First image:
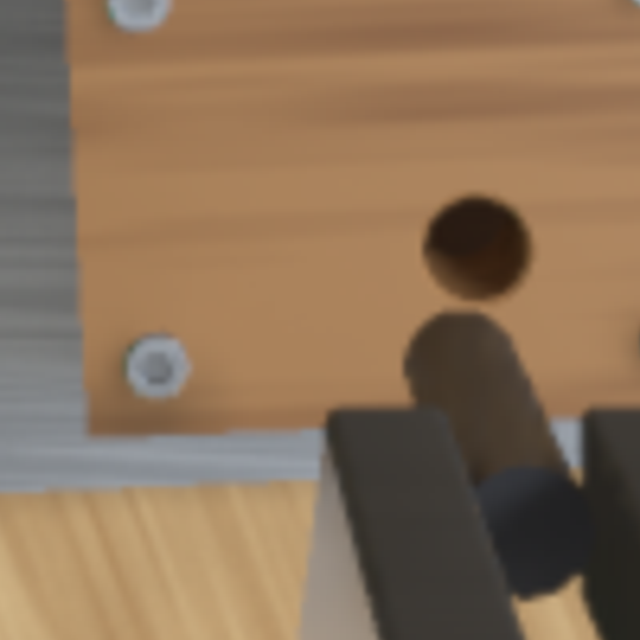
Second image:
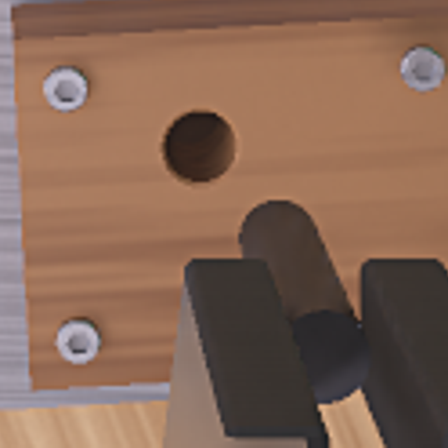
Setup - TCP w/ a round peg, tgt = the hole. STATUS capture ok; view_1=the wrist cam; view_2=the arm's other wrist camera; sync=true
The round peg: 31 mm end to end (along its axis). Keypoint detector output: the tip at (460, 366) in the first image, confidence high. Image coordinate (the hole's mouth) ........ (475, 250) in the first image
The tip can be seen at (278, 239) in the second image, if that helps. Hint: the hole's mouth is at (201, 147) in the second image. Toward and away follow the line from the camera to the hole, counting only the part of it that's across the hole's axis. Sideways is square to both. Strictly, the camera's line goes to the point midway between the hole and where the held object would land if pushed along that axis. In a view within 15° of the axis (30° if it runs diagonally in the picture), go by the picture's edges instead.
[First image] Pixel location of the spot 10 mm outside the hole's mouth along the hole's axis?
(489, 282)
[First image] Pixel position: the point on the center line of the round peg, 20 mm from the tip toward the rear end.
(500, 466)
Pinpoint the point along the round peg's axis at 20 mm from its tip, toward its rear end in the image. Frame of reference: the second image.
(305, 310)
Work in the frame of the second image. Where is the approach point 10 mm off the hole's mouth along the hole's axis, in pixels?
(211, 175)
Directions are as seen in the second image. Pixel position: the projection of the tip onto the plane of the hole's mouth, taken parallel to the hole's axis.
(238, 144)
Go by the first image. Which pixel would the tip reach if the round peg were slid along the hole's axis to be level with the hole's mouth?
(422, 254)
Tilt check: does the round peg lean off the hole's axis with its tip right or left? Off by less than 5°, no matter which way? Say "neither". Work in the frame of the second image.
neither
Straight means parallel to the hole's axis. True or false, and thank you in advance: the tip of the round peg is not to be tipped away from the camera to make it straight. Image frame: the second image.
True
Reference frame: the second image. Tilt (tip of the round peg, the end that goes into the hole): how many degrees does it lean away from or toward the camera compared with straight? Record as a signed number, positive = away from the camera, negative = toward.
2.0°
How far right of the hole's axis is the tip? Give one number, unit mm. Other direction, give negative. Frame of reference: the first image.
-4
